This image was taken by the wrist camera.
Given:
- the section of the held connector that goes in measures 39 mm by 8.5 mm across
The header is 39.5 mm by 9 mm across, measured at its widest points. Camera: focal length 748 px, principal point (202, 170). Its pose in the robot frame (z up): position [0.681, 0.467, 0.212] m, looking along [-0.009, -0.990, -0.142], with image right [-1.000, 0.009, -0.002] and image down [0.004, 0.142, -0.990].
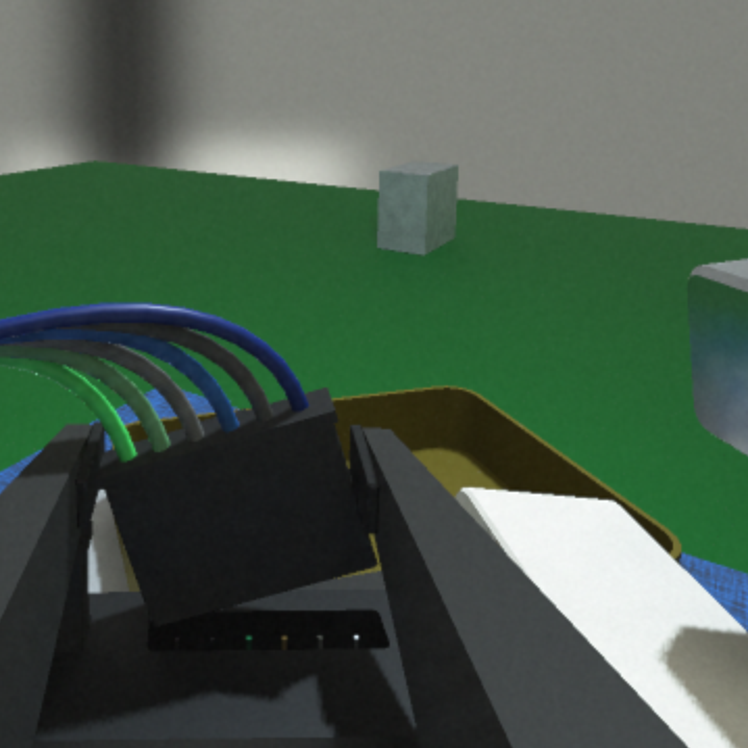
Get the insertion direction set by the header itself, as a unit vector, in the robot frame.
[0.00, 0.03, -1.00]
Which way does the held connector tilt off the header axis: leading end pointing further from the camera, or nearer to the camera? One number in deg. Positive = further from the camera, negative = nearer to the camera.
2
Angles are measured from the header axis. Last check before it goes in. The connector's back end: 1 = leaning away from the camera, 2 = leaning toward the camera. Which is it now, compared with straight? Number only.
2
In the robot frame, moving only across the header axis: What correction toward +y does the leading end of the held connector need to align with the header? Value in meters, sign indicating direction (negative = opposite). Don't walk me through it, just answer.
0.003
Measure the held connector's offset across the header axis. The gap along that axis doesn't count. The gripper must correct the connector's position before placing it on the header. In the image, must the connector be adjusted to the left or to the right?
To the right
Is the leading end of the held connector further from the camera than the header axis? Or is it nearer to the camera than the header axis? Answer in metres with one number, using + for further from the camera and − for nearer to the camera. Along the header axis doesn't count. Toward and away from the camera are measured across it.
0.003
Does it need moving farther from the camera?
No.
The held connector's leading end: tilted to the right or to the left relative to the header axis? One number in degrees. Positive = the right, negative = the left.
17
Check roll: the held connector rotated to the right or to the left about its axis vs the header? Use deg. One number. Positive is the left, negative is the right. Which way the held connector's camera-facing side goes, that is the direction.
2
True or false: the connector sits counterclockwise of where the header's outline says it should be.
False.
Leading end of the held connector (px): (263, 581)
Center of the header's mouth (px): (266, 629)
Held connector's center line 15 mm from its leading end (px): (236, 502)
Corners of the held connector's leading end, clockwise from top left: (156, 593), (369, 535), (379, 567), (152, 629)
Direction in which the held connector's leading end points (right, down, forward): [0.30, 0.95, 0.11]
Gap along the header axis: 0.007 m
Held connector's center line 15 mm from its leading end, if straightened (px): (263, 498)
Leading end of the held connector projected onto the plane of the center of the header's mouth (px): (263, 616)
